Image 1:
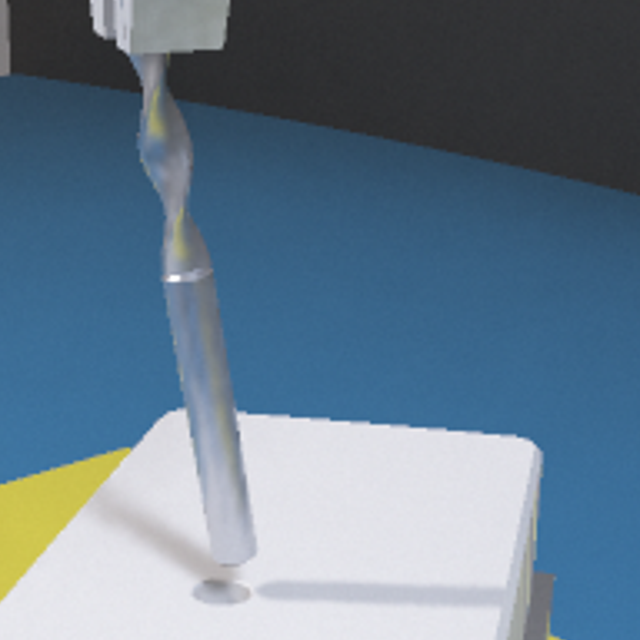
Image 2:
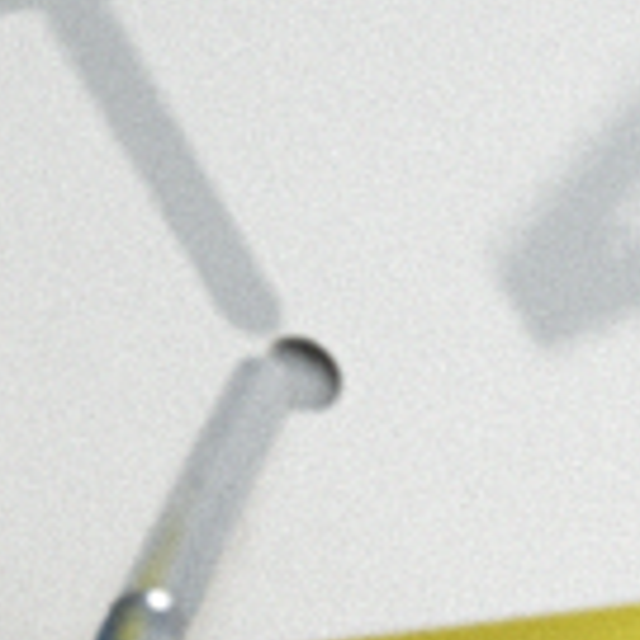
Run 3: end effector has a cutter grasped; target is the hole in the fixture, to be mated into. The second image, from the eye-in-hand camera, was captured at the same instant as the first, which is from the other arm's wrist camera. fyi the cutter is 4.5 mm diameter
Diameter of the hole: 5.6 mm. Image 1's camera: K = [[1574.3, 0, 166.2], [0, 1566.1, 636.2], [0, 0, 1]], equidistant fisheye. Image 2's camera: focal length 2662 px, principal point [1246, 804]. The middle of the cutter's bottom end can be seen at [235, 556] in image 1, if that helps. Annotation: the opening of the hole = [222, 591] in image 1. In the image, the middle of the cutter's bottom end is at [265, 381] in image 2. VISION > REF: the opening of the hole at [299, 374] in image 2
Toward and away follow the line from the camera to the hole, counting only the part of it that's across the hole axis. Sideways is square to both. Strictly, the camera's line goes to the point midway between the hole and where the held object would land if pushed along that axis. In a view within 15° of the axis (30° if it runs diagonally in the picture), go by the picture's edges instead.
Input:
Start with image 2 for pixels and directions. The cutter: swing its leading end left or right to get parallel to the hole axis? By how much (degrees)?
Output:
9° right
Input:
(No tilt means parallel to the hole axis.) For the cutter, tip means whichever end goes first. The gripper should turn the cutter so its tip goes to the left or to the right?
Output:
So the tip goes to the right.
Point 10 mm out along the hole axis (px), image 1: [221, 495]
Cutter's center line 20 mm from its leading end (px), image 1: [203, 364]
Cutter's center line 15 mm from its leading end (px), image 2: [207, 499]
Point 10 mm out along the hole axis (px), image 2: [242, 435]
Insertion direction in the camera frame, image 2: [0.07, -0.54, 0.84]
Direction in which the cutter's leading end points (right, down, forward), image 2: [-0.05, -0.62, 0.78]
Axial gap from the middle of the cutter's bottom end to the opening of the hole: 4 mm
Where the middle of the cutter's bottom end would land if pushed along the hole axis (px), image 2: [285, 360]
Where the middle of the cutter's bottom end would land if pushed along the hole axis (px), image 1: [235, 590]
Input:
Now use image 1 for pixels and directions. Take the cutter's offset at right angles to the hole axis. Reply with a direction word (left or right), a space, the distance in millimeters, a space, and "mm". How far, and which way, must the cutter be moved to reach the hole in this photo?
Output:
left 1 mm
